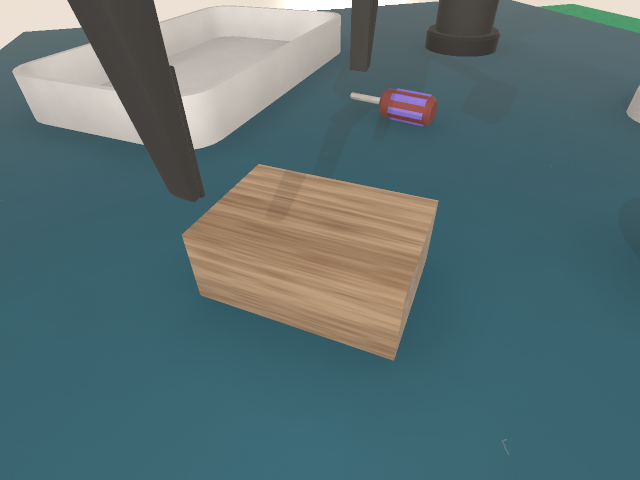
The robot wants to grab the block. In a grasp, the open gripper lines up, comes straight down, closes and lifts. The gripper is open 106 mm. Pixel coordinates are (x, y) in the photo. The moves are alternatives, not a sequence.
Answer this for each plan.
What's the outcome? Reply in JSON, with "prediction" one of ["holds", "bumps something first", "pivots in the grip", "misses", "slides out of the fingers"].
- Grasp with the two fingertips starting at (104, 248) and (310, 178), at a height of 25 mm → {"prediction": "slides out of the fingers"}
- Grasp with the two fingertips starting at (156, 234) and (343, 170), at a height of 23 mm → {"prediction": "slides out of the fingers"}
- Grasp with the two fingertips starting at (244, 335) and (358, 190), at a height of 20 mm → {"prediction": "holds"}
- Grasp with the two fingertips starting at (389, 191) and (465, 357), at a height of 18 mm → {"prediction": "slides out of the fingers"}
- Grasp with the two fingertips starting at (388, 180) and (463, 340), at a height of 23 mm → {"prediction": "slides out of the fingers"}
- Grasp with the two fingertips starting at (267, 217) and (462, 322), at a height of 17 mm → {"prediction": "bumps something first"}
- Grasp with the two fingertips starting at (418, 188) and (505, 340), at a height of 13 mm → {"prediction": "misses"}
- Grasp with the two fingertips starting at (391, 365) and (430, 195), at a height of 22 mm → {"prediction": "holds"}
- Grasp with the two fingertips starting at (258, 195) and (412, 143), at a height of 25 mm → {"prediction": "bumps something first"}
